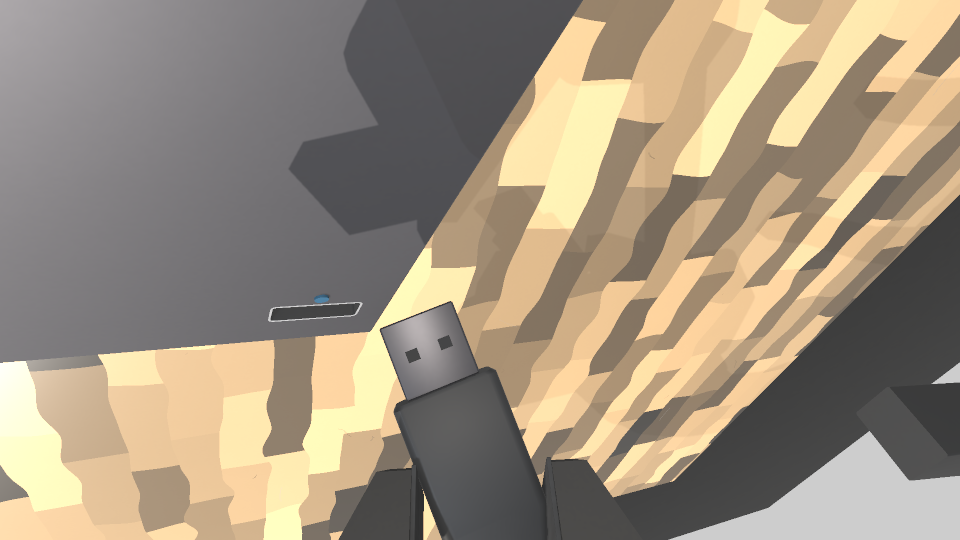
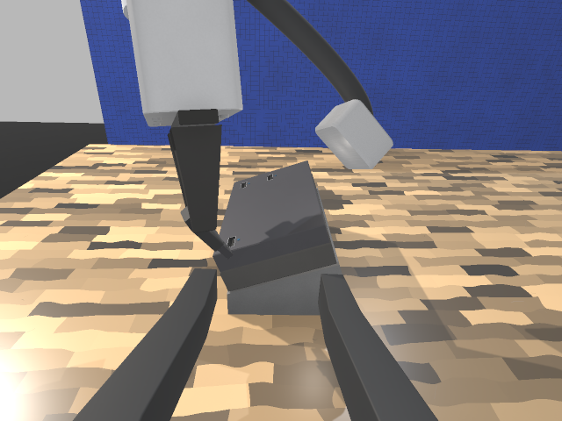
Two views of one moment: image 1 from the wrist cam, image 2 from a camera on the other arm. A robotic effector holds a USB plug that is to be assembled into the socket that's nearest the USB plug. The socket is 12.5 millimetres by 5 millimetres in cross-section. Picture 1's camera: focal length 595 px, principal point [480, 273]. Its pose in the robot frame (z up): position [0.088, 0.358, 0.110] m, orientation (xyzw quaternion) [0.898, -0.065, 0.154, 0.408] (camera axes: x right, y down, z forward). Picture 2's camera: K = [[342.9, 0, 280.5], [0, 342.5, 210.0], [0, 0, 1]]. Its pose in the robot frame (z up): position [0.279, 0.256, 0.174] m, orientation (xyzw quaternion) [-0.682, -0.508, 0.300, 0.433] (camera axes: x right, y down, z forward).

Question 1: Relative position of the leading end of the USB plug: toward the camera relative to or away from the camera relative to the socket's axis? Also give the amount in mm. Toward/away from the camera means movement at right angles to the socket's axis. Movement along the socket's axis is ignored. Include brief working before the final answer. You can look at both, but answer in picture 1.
Picture 1: tip at [415, 314], socket at [315, 311]
Picture 2: tip at [227, 252], socket at [231, 241]
Let g be the gap along the axis, d the offset away from picture 1's camera, and s the offset to the right in picture 1
s ≈ 14.7 mm
In picture 1 it looks 2.5 mm out along the axis: 0.93 g + 0.36 d - 0.03 s = 2.5
In picture 2 it looks -4.5 mm across the axis (right is positive): -1.0 d - 0.05 s = -4.5
Solving: g = 1.7 mm, d = 3.8 mm
Answer: 3.8 mm away

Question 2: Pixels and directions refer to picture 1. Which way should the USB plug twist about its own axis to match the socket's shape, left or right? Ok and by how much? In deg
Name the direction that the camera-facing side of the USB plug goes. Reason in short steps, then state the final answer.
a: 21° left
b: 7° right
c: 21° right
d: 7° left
Across its tip, its midline runs from [379, 328] to [451, 300]
Matched to the socket, that would run from [381, 327] to [447, 302]
So it's rolled about 21° left
Answer: c

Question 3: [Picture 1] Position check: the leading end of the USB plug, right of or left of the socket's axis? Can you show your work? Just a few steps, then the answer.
Tip at [415, 314], socket at [315, 311]
Gap along the axis ≈ 1.7 mm
Pushed straight in, it lands at [413, 304]
Its miss has a component of 97.6 px right
Scale that way ≈ 6.65 px/mm
Offset = 97.6 / 6.65 = 14.7 mm
Answer: Right

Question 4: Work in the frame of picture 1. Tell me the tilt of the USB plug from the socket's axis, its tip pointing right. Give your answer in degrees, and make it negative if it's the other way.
-12

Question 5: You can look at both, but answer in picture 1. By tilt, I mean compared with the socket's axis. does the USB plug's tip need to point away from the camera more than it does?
yes

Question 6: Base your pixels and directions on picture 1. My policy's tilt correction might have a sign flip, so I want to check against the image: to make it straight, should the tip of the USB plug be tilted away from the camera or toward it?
The tip should be tilted away from the camera.
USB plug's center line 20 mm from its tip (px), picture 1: [461, 434]
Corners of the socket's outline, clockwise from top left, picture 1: [272, 308], [361, 302], [354, 315], [269, 321]
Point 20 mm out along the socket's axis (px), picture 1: [332, 448]
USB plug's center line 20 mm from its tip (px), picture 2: [208, 234]
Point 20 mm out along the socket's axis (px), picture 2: [220, 216]
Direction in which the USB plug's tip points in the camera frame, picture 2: [0.49, 0.61, 0.62]
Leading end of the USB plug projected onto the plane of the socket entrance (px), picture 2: [228, 254]

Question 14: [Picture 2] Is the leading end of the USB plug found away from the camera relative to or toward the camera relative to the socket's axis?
Toward

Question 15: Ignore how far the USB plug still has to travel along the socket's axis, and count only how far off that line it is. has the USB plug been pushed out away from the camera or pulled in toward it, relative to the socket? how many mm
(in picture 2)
pulled in toward the camera, 14.4 mm
